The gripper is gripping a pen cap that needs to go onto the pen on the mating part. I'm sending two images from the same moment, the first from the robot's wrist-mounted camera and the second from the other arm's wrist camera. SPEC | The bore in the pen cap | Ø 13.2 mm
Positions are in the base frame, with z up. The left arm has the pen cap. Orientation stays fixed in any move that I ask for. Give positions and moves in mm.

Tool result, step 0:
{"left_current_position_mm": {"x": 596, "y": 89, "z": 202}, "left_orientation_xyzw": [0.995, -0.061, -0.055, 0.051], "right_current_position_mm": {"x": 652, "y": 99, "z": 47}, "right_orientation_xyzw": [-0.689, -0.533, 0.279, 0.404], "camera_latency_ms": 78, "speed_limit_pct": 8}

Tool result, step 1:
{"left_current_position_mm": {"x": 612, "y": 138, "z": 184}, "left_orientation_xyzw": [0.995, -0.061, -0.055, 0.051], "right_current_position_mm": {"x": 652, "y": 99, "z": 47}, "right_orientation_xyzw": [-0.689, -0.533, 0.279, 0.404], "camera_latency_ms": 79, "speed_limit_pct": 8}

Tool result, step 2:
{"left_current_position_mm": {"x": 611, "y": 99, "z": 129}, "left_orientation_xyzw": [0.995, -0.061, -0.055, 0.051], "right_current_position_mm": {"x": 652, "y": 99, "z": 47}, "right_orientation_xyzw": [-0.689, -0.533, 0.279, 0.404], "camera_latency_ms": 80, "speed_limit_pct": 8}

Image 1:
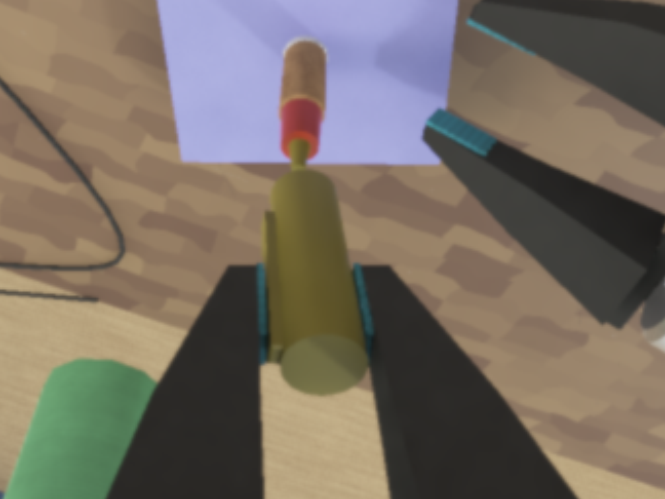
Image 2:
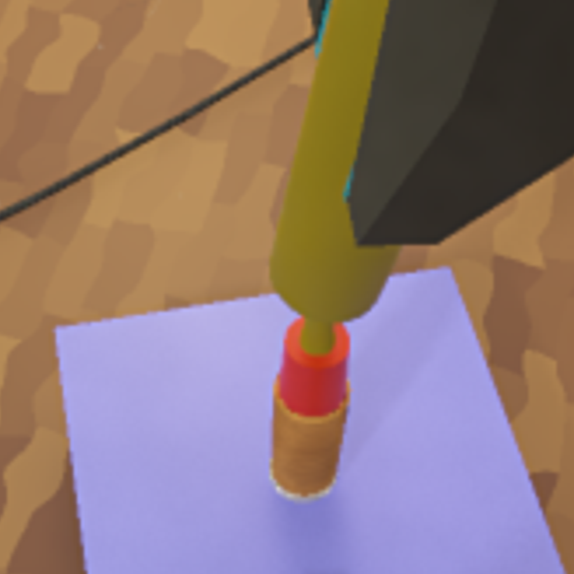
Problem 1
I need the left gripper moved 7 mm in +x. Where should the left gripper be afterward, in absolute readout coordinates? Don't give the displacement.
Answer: {"x": 618, "y": 99, "z": 129}

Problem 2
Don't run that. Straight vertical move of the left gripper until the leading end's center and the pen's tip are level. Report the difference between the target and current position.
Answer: {"x": 0, "y": 0, "z": -10}
